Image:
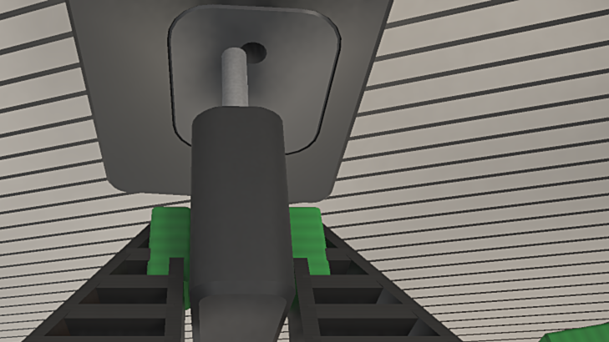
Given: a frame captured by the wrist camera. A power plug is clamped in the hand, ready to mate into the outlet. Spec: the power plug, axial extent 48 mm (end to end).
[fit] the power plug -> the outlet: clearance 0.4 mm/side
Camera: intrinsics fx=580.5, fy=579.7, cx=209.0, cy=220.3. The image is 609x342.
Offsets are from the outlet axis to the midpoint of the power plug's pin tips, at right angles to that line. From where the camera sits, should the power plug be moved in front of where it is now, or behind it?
behind
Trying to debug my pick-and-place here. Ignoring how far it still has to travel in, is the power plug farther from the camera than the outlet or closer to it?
Closer
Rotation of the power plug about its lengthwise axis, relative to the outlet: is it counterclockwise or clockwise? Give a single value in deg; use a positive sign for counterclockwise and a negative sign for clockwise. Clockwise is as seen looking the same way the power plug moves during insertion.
0
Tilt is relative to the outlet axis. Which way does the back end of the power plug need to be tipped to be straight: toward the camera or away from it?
The back end needs to be tipped toward the camera.
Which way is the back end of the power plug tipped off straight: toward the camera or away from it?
The back end is tipped away from the camera.
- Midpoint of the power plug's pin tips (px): [231, 89]
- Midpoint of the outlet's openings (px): [249, 90]
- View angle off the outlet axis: 45 degrees
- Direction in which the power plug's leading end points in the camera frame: [0.00, -0.88, 0.47]
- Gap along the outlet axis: 2.1 mm
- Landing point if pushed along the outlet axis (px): [232, 82]
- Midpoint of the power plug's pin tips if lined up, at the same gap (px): [249, 98]
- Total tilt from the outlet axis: 6 degrees
